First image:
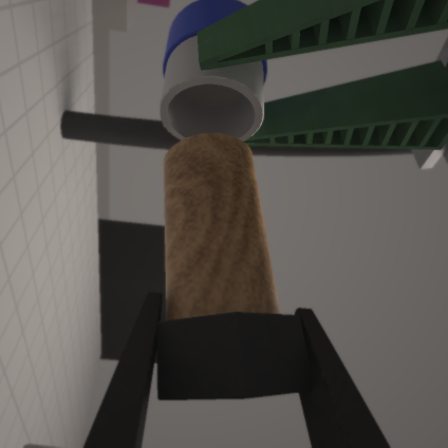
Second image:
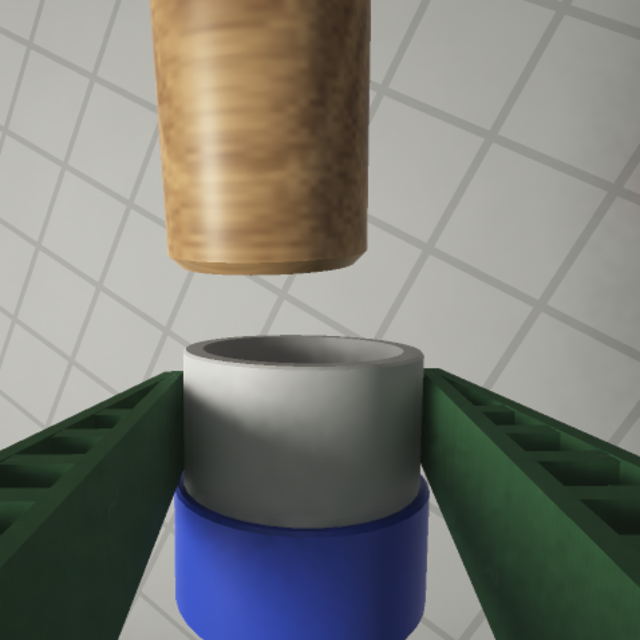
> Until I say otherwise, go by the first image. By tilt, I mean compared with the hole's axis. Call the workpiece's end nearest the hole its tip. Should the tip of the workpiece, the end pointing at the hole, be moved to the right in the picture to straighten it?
Yes

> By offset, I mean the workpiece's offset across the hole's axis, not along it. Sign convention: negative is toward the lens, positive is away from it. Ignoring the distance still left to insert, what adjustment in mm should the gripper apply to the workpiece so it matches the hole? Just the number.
-6
